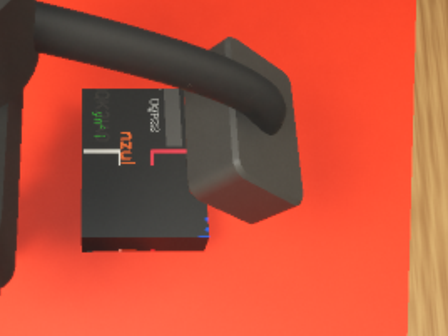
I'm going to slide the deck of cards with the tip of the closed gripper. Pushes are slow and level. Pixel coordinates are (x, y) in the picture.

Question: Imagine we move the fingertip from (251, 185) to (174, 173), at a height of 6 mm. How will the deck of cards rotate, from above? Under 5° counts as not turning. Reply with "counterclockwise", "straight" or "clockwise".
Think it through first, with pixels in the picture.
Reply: In the picture, it goes mostly left.
The center of mass is at (141, 168).
The push's line passes through the center of mass.
Pushing left, through the center of mass, slides it with almost no turn.
Answer: straight
